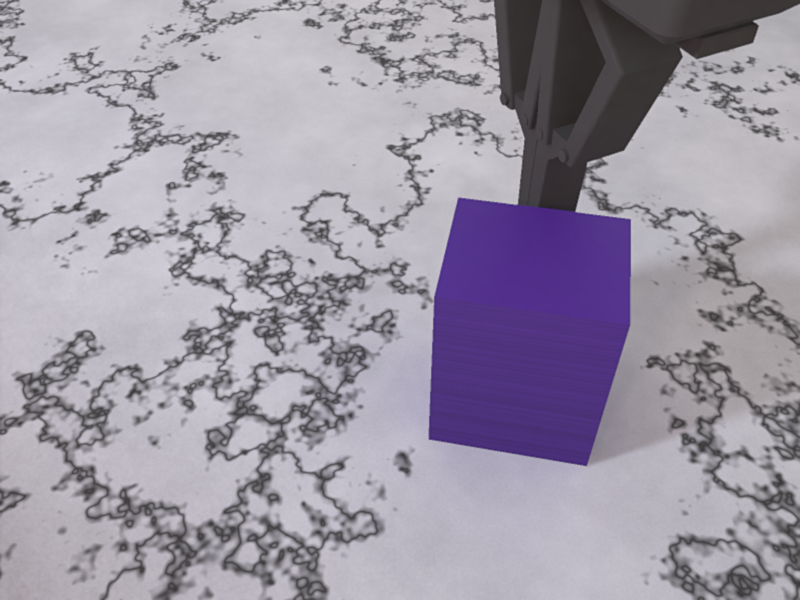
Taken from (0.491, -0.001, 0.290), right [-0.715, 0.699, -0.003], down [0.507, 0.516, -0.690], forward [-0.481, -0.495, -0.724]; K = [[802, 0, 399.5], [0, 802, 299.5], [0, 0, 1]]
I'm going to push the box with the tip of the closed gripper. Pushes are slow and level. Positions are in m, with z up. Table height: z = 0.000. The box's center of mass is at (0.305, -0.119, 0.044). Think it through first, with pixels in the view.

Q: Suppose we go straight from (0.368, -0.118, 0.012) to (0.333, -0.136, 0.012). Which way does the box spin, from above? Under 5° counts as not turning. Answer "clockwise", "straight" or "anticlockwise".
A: Center of mass: (524, 335)
Path: (415, 474) to (444, 397)
Looking along the push, its line passes 0.027 m left of the center of mass.
Pushing on the left turns it clockwise.
Answer: clockwise
